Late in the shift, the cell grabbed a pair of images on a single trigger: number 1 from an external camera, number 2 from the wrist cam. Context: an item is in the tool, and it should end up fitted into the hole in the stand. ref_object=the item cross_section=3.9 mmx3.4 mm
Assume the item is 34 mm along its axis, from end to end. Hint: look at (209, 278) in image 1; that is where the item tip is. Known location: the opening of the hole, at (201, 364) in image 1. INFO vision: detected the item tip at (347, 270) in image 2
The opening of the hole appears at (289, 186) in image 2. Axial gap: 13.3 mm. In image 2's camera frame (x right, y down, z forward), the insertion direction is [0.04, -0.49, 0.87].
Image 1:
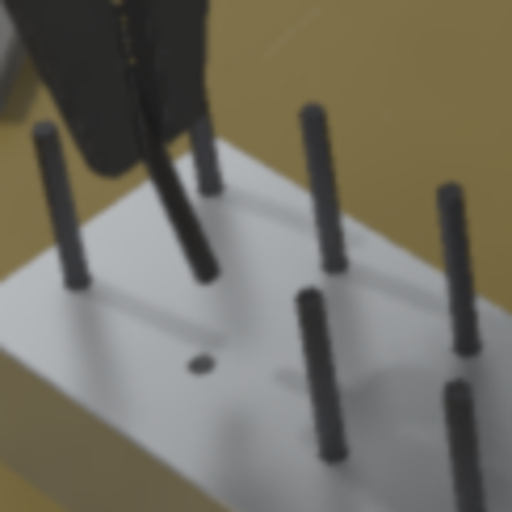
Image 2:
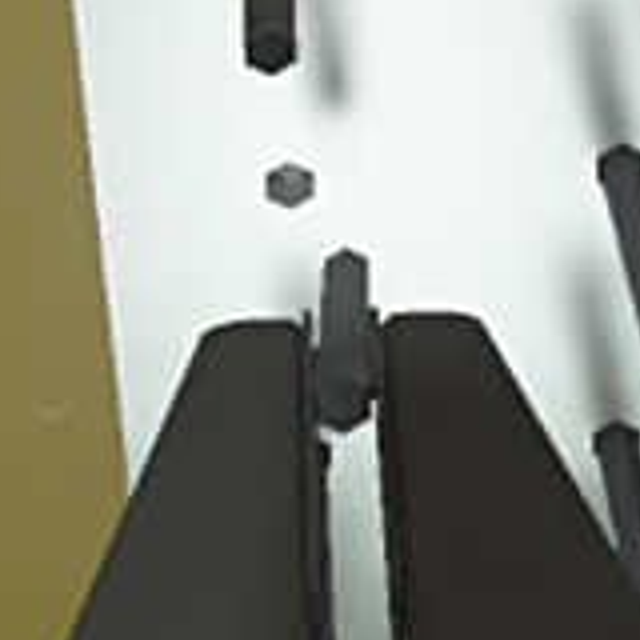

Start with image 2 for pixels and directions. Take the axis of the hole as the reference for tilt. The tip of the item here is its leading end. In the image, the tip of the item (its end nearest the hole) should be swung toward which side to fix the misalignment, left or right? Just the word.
left

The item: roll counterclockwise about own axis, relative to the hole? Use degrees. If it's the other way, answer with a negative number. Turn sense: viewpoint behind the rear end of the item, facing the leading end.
0

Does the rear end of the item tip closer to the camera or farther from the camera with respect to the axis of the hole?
closer
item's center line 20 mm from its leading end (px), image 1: (156, 158)
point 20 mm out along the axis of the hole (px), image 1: (181, 259)
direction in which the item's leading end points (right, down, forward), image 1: [0.32, 0.85, 0.42]
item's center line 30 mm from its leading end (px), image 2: (343, 385)
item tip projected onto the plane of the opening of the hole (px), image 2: (341, 181)
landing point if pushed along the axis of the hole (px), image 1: (222, 347)
